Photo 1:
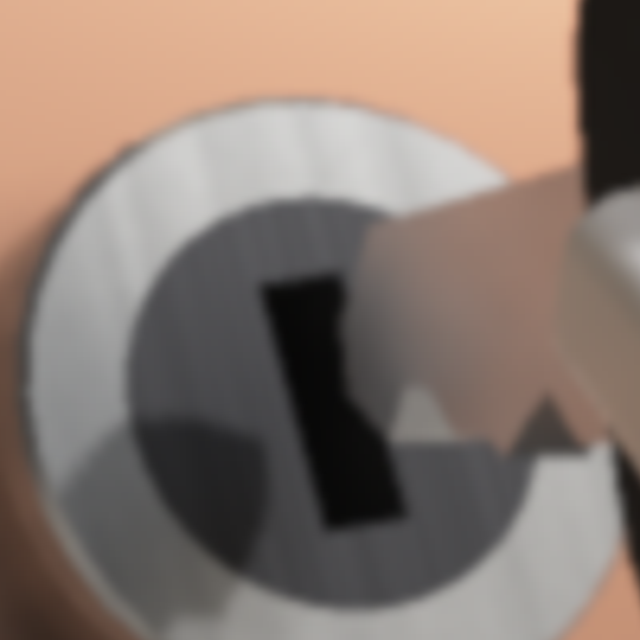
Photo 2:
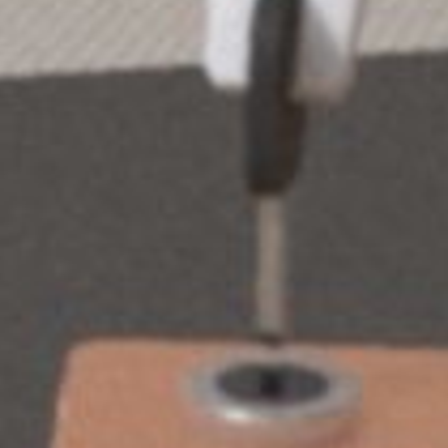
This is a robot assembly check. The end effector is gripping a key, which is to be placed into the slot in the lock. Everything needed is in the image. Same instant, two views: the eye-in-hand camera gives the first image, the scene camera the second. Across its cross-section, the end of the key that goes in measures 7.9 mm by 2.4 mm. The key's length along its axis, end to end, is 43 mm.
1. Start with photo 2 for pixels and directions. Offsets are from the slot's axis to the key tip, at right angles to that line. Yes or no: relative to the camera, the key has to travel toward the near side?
No

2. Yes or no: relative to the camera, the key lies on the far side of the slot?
No

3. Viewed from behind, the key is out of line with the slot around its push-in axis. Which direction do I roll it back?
Counterclockwise

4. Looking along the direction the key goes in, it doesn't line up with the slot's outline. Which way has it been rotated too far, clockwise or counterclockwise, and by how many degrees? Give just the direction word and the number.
clockwise 9

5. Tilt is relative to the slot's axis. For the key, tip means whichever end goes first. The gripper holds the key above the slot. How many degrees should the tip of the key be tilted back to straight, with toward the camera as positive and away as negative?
-3°
